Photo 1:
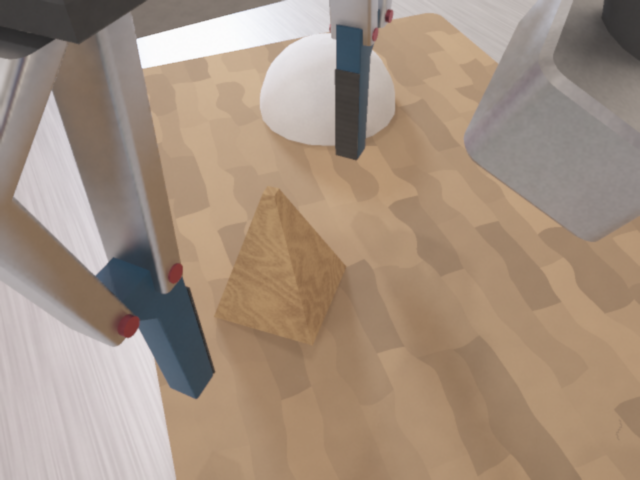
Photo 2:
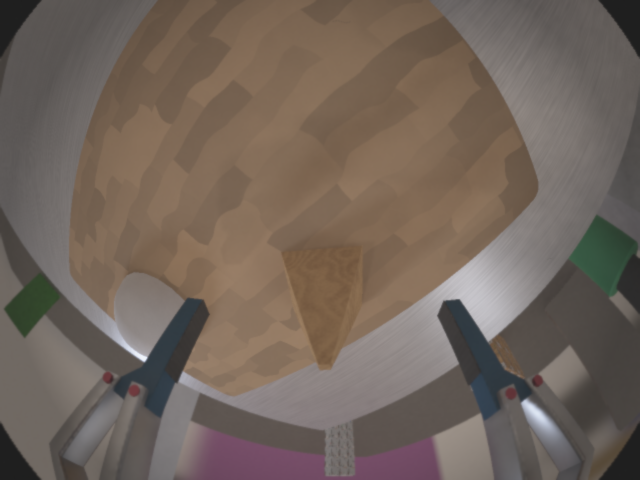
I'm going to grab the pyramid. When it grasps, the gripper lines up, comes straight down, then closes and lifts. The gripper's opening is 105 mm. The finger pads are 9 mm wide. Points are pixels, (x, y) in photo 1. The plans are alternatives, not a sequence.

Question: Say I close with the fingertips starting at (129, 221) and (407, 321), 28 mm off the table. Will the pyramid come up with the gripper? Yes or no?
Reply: No

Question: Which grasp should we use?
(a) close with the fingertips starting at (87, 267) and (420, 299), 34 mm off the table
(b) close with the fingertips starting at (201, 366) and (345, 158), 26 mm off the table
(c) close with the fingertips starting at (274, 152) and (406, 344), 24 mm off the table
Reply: (b)

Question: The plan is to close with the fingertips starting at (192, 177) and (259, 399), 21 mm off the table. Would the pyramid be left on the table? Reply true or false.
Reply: true

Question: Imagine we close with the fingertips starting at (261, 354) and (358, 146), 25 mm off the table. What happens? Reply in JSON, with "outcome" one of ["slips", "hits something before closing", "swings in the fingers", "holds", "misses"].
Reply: {"outcome": "holds"}

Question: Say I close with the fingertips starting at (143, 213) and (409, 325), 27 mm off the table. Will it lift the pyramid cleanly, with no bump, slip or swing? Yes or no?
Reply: Yes

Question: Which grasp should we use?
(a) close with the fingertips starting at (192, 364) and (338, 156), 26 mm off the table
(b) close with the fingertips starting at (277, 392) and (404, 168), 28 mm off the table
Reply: (a)
